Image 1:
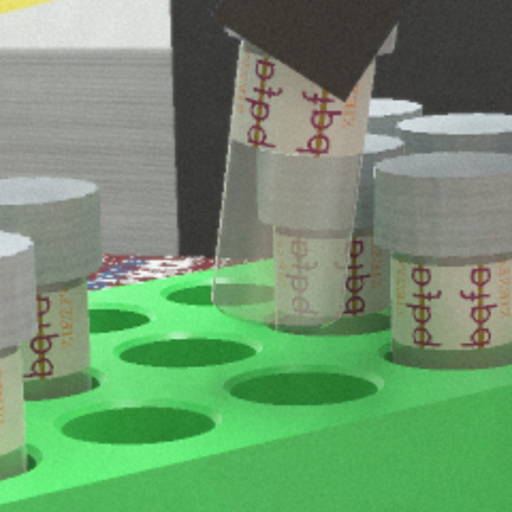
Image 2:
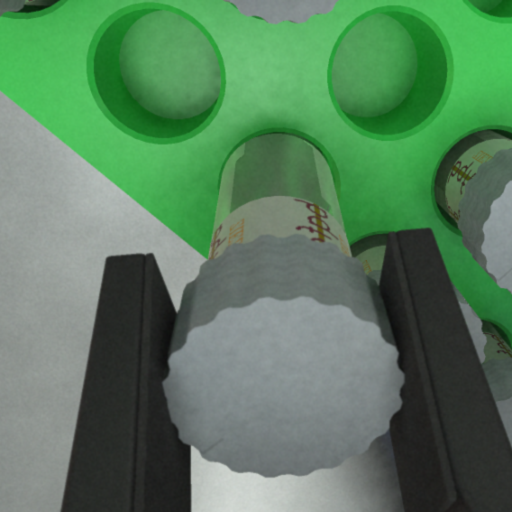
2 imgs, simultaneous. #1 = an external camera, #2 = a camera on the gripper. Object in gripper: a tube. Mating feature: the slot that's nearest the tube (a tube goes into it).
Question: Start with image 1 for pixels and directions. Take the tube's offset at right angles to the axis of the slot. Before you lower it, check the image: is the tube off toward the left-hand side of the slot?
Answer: Yes
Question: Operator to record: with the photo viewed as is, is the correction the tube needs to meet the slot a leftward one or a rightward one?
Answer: Rightward
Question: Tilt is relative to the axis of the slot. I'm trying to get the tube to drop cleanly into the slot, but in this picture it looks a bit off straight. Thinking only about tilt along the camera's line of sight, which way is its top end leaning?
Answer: Toward the camera
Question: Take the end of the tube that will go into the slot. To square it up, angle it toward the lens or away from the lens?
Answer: Toward the lens
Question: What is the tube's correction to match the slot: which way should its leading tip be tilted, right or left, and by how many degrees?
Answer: Right, 8 degrees
